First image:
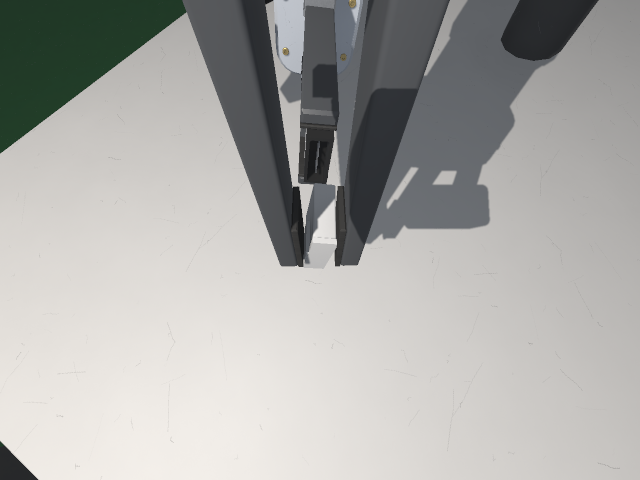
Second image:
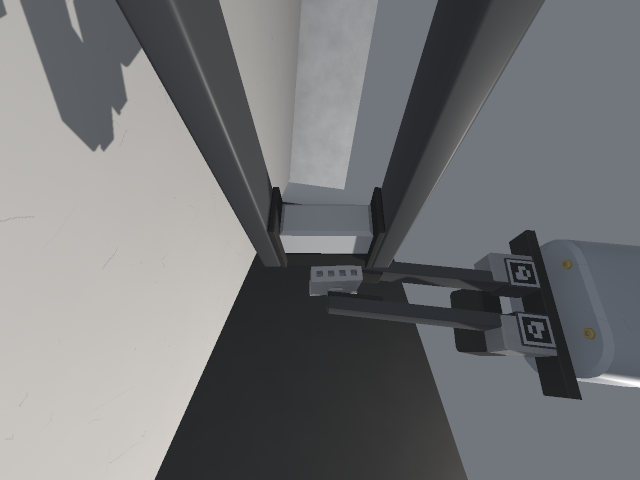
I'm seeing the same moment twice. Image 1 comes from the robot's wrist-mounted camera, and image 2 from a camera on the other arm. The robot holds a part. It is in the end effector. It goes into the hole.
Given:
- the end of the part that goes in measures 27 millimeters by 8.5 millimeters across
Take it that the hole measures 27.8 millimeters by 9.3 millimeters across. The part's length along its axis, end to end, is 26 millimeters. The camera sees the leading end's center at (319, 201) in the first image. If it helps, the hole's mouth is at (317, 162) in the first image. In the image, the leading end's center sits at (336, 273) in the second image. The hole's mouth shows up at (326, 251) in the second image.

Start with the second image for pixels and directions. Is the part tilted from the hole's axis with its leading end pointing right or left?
Right
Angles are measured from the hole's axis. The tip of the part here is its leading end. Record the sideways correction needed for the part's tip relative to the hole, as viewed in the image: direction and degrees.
Left, 3°
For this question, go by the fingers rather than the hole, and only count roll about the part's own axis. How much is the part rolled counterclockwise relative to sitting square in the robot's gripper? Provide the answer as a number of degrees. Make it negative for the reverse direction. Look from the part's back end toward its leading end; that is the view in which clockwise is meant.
-10
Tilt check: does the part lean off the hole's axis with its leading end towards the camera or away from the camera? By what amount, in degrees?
0°
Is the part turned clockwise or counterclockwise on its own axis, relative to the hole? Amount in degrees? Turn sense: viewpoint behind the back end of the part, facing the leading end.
4° clockwise
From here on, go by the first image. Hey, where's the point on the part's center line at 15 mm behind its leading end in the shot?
(319, 233)
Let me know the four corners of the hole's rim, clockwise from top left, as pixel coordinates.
(309, 140), (330, 141), (323, 181), (306, 180)
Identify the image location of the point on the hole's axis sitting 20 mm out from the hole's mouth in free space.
(317, 195)
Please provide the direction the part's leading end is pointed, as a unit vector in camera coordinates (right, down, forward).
[0.01, -0.92, 0.40]
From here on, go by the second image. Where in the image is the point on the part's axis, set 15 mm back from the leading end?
(334, 282)
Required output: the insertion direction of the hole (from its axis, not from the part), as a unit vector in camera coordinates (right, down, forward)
[-0.02, -0.45, -0.89]
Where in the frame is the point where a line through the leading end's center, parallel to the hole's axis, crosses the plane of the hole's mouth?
(339, 251)
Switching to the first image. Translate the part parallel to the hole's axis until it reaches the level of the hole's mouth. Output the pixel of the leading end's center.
(319, 154)
